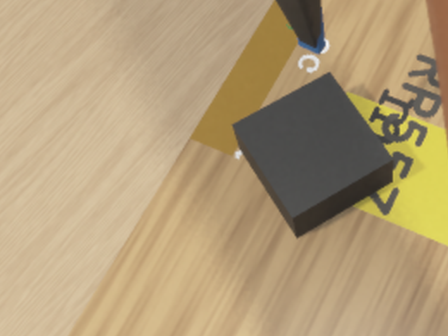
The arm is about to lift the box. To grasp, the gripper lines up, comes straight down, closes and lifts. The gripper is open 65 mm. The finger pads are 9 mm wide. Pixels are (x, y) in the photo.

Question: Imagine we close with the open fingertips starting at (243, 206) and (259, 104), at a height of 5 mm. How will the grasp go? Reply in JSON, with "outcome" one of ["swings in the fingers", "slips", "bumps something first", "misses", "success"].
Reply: {"outcome": "slips"}
